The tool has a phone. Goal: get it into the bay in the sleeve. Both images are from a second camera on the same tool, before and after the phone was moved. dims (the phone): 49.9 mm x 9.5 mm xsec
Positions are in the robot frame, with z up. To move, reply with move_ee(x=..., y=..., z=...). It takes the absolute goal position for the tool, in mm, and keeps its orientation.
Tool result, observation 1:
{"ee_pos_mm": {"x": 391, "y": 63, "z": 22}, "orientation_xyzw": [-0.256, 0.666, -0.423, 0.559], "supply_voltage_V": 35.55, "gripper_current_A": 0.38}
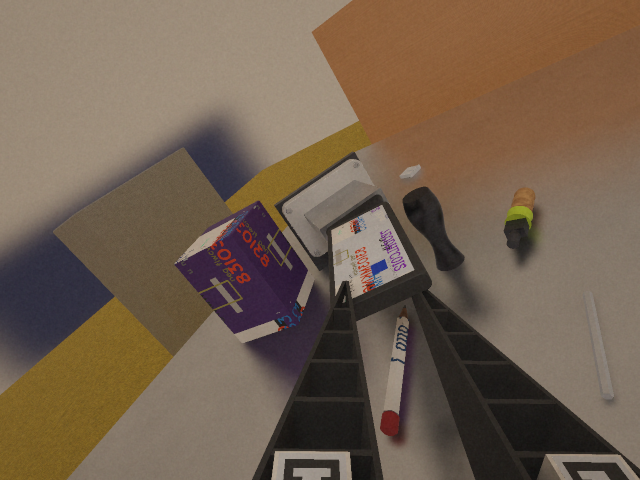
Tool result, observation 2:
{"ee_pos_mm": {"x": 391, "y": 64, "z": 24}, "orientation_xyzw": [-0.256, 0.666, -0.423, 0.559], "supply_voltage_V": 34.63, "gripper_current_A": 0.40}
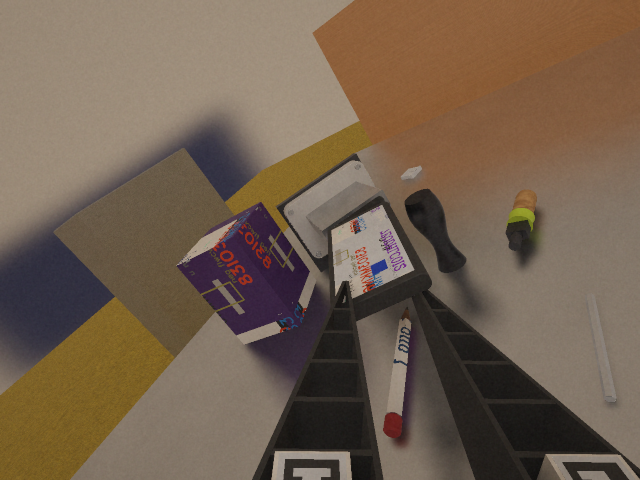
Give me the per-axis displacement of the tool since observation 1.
{"x": 0, "y": 1, "z": 2}
